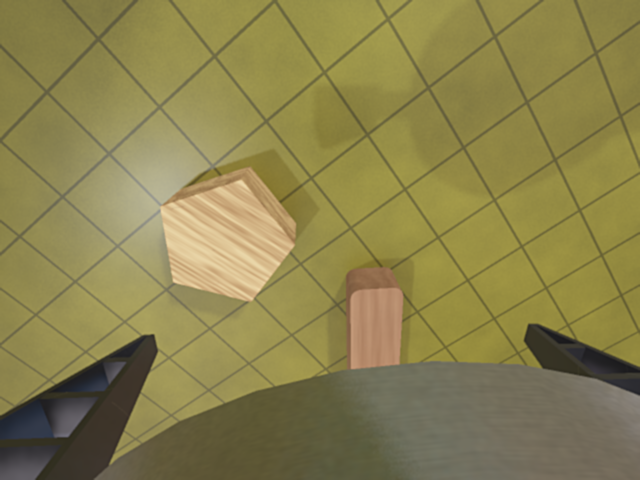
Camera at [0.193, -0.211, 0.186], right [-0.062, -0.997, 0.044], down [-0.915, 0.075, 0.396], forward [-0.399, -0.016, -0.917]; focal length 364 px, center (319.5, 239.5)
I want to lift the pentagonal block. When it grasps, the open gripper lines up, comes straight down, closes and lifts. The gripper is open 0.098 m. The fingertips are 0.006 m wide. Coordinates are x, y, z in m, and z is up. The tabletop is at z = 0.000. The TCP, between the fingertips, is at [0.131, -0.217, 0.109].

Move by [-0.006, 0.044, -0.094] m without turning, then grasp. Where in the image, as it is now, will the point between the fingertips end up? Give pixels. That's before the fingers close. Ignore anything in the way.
[238, 234]

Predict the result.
It's held firmly, and lifts cleanly.
